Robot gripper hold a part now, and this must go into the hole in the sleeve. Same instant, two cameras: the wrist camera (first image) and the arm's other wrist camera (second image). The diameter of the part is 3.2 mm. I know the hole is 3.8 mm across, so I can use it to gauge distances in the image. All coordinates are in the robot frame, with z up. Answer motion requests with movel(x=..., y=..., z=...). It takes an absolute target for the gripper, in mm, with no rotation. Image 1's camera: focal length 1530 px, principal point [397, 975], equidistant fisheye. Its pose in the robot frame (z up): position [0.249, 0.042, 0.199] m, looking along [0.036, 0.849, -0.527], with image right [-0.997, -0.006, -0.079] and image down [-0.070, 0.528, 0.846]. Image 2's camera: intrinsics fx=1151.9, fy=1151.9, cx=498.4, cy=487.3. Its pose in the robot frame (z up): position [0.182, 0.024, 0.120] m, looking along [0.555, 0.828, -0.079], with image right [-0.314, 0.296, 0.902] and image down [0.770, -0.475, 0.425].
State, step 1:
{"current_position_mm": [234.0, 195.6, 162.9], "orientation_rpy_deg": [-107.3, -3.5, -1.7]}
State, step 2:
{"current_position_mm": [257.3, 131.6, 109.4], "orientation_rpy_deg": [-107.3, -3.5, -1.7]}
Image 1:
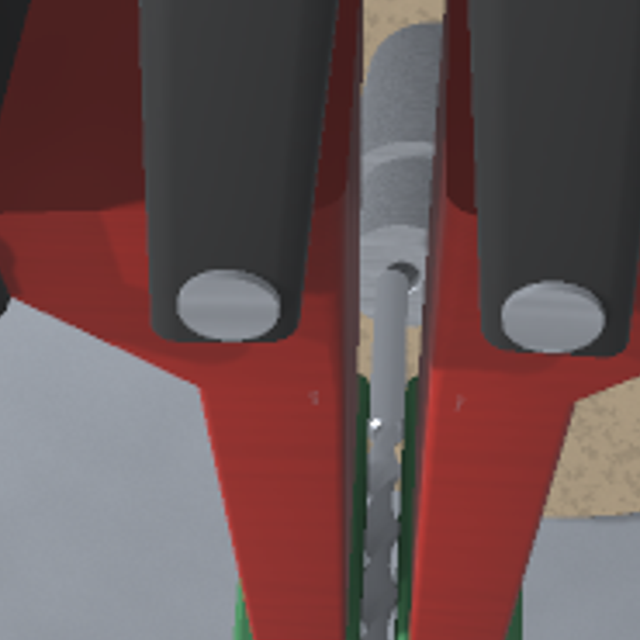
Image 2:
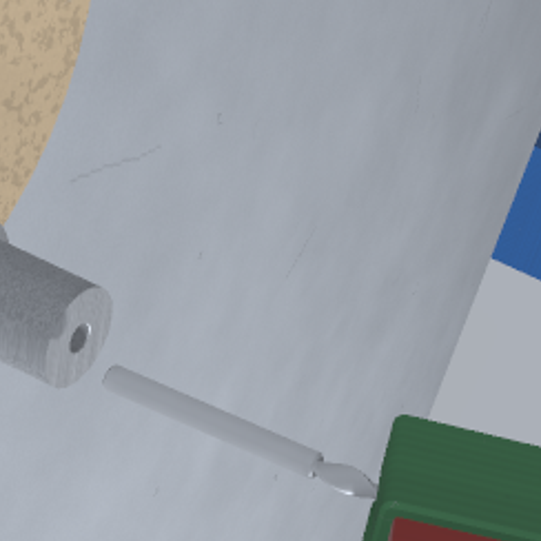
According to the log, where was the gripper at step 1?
[234.0, 195.6, 162.9]

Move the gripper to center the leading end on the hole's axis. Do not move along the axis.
movel(x=256.7, y=135.1, z=109.4)
